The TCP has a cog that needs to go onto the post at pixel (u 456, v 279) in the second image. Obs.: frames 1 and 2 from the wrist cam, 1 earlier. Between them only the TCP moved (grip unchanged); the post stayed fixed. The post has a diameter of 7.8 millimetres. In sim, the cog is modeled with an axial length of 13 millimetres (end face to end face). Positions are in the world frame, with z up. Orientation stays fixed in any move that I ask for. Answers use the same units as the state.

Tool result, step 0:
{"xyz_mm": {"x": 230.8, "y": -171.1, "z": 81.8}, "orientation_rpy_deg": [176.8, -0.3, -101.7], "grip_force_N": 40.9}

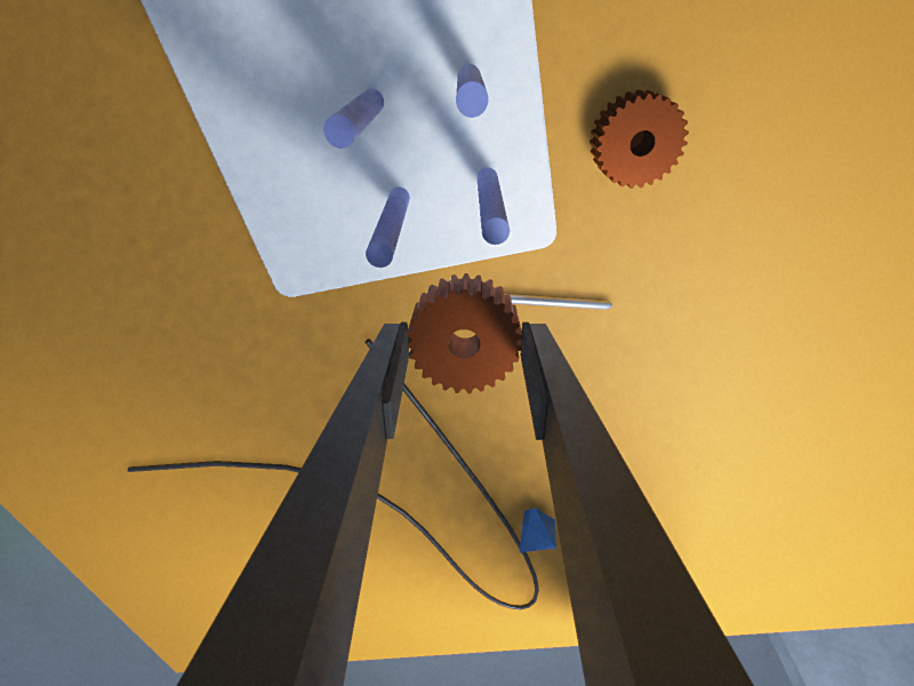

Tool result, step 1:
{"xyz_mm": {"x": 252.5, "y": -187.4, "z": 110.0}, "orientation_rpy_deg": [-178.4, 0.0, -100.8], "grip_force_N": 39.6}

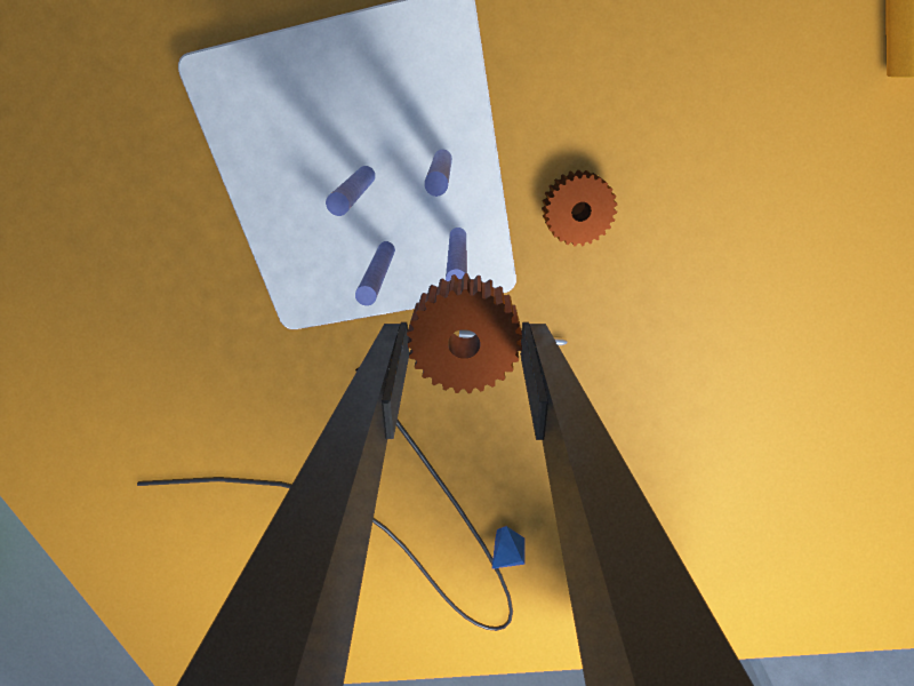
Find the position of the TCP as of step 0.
{"x": 230.8, "y": -171.1, "z": 81.8}
